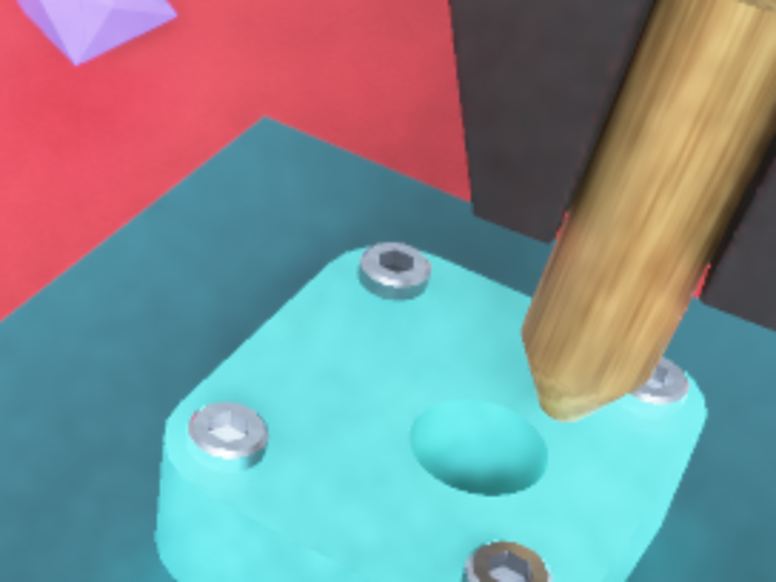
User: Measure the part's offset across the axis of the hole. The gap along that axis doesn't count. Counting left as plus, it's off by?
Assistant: -5 mm
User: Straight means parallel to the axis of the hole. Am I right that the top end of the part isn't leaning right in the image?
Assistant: No
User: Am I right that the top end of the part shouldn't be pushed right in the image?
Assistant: Yes
